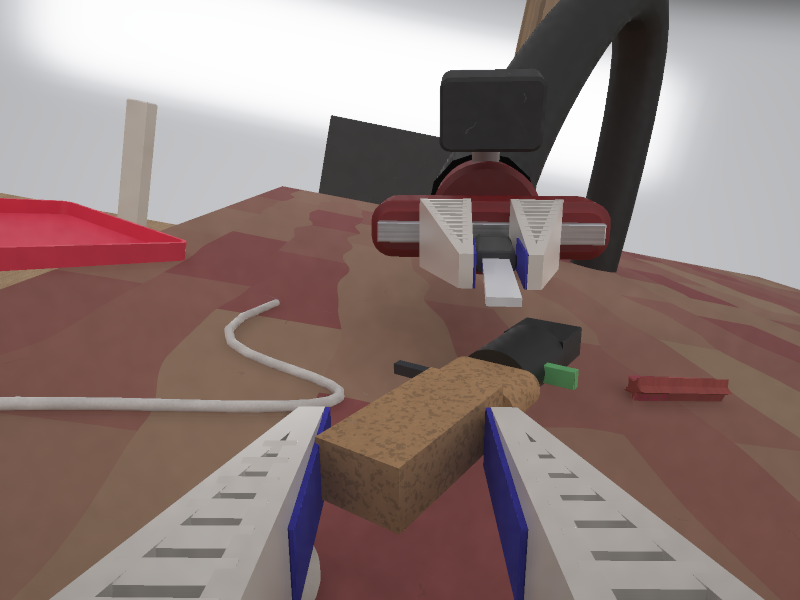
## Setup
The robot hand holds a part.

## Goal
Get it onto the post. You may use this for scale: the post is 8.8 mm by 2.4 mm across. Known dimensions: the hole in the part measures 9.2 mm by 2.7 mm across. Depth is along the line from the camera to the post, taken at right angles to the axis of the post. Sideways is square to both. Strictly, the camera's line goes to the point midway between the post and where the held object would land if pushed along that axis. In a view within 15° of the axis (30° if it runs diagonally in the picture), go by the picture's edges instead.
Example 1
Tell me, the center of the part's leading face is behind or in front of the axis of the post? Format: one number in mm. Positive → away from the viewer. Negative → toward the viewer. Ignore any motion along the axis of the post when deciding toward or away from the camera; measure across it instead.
7.9
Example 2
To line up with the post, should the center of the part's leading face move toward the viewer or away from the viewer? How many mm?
7.9 mm toward
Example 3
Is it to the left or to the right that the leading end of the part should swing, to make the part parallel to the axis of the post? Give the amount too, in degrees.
27 deg left
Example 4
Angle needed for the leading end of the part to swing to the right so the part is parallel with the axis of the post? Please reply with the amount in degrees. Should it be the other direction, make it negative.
-27
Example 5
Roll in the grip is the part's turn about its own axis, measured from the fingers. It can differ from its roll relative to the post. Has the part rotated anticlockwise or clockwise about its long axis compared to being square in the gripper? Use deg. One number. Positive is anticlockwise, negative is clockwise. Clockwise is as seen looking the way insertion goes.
0
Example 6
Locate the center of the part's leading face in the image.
(552,335)
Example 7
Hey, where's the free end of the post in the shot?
(504,302)
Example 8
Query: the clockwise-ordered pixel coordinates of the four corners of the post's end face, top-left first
(486,297), (522,297), (521,307), (485,306)
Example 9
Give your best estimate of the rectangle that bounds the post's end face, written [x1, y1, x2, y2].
[485, 297, 522, 307]
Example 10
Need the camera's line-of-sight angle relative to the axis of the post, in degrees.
16
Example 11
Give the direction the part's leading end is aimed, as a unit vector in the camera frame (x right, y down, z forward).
[0.57, -0.23, 0.79]
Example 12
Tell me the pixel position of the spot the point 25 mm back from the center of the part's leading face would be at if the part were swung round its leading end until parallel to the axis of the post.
(570,378)
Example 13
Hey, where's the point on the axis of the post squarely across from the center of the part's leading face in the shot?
(506,315)
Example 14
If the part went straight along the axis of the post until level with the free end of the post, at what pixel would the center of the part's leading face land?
(546,321)
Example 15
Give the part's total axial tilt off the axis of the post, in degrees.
28
